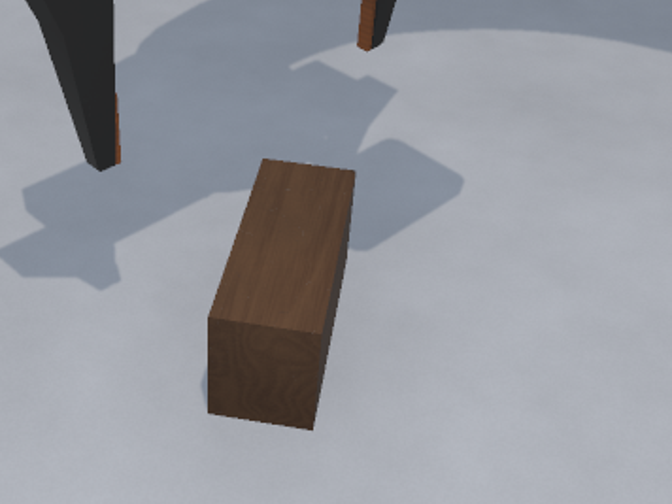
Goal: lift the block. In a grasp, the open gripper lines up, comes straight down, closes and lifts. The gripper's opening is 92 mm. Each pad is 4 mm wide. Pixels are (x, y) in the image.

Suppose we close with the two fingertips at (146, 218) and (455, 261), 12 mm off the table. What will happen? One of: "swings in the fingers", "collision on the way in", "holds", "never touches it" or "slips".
holds
